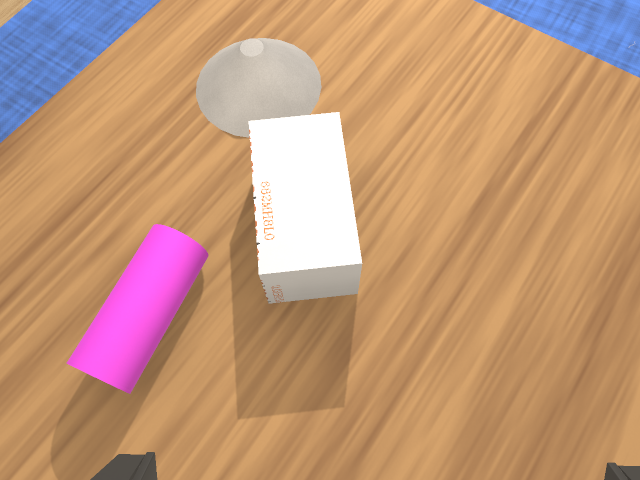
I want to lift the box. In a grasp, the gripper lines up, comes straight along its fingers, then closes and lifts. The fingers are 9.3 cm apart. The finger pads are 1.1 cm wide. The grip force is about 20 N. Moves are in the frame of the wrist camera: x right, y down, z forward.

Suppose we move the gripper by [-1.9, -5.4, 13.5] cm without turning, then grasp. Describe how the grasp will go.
It's held firmly, and lifts cleanly.

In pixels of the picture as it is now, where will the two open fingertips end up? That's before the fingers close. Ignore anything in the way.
[204, 228] and [407, 231]

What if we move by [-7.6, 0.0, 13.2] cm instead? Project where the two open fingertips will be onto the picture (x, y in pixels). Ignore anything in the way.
[76, 348] and [281, 352]
